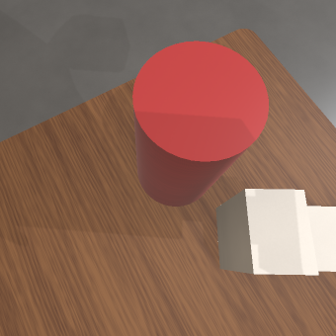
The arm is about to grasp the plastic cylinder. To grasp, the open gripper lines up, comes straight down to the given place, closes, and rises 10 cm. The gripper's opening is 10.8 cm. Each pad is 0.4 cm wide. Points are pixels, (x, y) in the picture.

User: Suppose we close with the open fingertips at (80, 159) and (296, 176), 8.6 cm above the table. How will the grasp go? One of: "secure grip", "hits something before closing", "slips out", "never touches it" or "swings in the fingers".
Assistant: slips out
